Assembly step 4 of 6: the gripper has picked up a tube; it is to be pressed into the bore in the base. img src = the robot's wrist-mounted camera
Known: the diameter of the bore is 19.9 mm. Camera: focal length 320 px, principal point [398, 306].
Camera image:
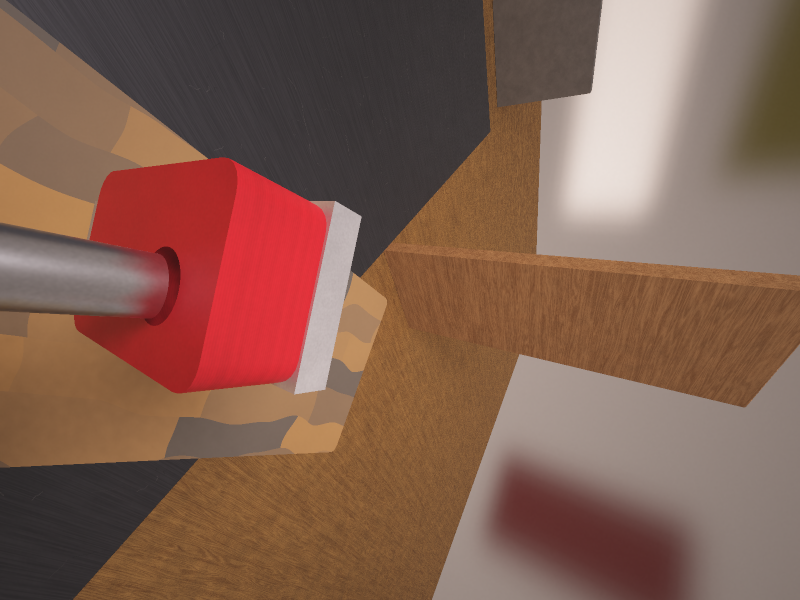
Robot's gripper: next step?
It's lined up and straight, so push it straight in.

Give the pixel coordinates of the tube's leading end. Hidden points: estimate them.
[152, 286]

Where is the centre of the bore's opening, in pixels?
[159, 285]

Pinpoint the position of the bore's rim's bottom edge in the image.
[151, 325]

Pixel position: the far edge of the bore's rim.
[141, 283]

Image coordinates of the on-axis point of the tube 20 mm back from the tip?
[28, 270]

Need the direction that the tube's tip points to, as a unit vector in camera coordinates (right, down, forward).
[0.52, 0.09, 0.85]

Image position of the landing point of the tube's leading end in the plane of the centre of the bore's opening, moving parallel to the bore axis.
[160, 287]
